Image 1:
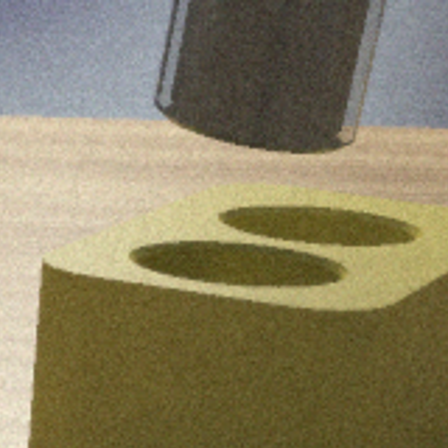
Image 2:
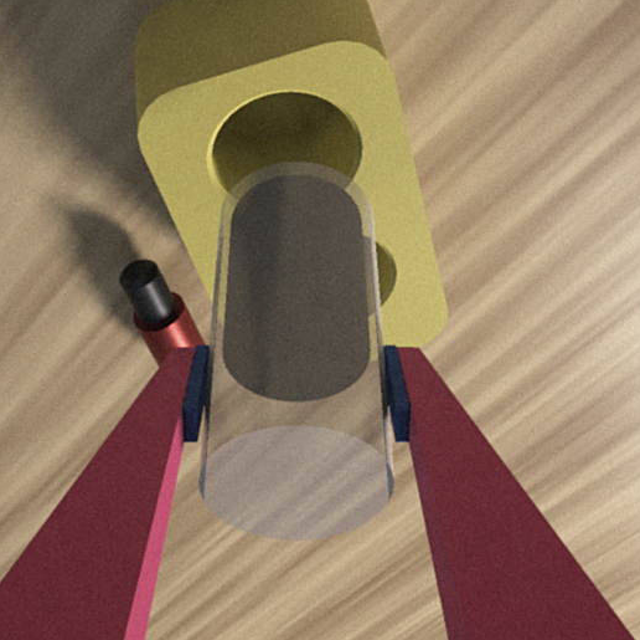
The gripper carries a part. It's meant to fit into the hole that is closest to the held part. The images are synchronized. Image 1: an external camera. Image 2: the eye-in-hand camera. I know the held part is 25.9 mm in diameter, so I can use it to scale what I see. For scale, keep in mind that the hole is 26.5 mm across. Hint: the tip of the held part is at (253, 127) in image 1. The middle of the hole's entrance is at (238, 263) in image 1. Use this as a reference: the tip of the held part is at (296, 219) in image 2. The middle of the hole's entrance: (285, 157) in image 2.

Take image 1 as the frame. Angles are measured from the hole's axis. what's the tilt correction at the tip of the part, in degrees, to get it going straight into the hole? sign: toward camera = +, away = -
+4°

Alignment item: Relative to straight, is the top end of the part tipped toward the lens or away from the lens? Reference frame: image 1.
The top end is tipped 4° toward the lens.

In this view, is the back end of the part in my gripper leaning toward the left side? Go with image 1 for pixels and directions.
No

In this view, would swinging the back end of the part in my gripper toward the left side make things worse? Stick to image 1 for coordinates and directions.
No
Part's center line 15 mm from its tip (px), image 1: (277, 9)
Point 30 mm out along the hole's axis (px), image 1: (261, 27)
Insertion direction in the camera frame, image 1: [-0.06, 0.94, 0.33]
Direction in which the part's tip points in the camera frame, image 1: [-0.15, 0.90, 0.41]
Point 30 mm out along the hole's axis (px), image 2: (307, 269)
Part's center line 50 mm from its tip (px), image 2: (296, 459)
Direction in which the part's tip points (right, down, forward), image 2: [0.00, -0.71, 0.71]
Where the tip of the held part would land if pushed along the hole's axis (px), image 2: (284, 157)
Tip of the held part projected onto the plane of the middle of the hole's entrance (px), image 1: (239, 263)
